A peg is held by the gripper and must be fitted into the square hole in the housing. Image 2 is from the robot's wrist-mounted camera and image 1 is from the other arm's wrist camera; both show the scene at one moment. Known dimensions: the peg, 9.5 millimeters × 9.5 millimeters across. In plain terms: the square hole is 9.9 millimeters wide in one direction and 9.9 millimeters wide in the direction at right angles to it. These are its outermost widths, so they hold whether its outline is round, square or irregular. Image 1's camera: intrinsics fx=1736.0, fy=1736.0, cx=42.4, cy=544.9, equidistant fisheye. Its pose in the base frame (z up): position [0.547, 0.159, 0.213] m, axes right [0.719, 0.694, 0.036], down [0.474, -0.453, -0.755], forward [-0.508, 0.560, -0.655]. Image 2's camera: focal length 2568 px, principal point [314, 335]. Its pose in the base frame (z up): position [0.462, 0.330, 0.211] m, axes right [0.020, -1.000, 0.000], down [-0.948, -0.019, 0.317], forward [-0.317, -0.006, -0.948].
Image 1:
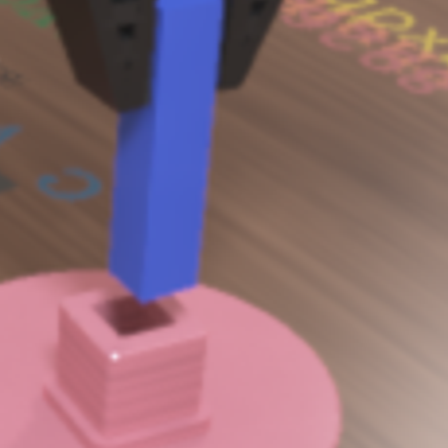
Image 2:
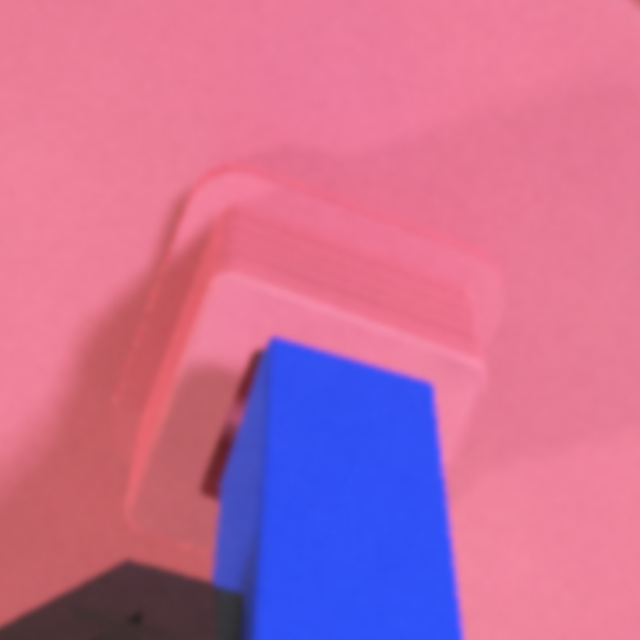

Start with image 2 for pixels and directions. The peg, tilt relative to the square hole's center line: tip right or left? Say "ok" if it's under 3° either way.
ok
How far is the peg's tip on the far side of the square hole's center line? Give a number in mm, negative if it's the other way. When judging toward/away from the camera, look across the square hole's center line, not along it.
-4
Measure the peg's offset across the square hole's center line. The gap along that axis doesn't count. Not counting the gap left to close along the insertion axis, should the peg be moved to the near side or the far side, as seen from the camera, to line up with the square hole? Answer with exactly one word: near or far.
far
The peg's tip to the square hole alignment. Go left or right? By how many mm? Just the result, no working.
left, 1 mm
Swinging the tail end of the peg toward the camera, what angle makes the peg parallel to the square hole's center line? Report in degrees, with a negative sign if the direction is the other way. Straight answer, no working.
0
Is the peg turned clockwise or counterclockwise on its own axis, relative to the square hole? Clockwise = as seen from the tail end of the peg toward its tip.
counterclockwise
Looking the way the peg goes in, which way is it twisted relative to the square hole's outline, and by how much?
Counterclockwise, 3°
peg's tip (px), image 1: [152, 279]
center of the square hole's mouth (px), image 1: [133, 314]
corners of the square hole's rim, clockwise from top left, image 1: [88, 305], [145, 291], [178, 324], [120, 338]
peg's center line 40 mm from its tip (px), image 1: [171, 27]
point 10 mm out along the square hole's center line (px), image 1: [137, 257]
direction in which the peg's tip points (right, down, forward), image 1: [-0.03, 0.76, 0.65]
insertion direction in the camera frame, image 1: [-0.04, 0.76, 0.65]
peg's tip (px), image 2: [327, 436]
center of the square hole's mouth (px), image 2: [304, 448]
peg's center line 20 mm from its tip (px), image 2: [327, 588]
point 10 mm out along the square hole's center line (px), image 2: [303, 513]
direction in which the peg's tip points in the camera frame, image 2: [0.00, -0.32, 0.95]
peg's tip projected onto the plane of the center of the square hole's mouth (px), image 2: [326, 384]
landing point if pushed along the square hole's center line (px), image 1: [148, 328]
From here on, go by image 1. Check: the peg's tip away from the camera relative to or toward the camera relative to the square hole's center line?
toward
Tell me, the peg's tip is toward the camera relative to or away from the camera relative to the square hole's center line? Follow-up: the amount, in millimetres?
toward, 3 mm
